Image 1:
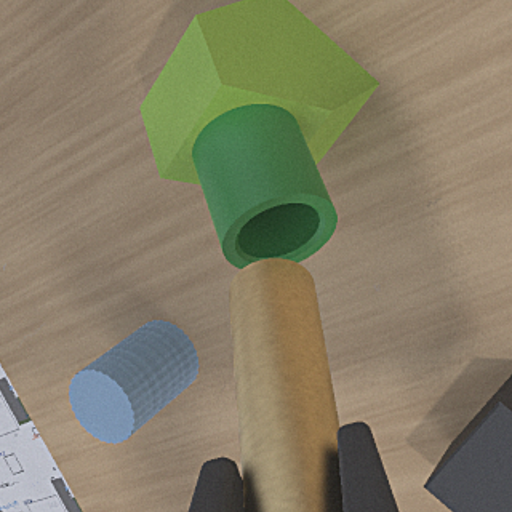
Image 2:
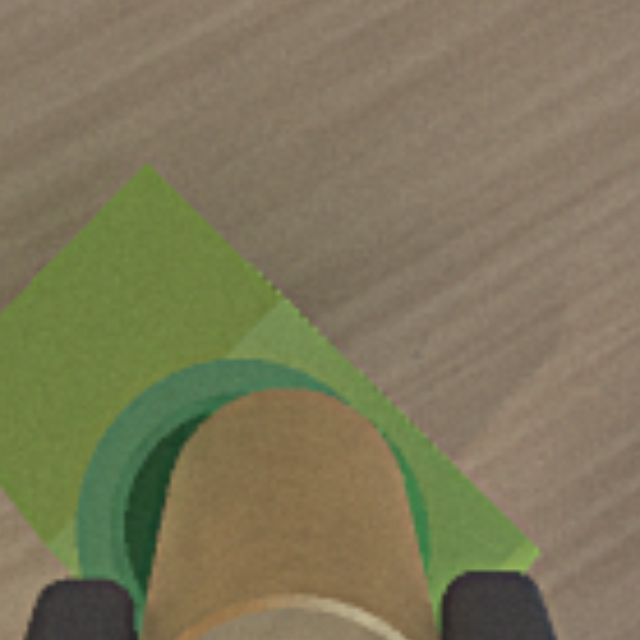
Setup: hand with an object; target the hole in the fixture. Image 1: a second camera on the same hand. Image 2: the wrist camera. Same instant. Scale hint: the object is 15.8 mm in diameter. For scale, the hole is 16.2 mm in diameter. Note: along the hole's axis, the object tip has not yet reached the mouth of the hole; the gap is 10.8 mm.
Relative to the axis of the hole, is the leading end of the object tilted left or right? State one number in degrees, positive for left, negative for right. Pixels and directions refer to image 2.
8
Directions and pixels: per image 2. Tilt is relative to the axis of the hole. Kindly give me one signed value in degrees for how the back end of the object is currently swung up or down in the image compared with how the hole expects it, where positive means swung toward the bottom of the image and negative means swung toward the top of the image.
+15°
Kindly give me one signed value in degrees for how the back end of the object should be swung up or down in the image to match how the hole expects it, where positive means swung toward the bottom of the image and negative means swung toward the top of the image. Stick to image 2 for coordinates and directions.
-15°
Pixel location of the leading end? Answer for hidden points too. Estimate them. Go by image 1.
(271, 290)
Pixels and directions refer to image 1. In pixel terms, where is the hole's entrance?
(280, 234)
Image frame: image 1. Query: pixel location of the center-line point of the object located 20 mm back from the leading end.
(282, 374)
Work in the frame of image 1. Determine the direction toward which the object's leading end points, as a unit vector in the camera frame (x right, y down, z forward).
[-0.11, -0.58, 0.81]
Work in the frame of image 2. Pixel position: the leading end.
(286, 509)
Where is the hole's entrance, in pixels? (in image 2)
(236, 523)
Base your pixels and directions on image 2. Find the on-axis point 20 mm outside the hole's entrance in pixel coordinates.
(186, 505)
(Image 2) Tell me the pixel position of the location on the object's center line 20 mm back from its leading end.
(287, 576)
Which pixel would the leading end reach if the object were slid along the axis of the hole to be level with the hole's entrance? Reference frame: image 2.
(308, 519)
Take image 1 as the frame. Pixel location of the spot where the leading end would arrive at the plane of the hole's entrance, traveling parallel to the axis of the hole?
(255, 244)
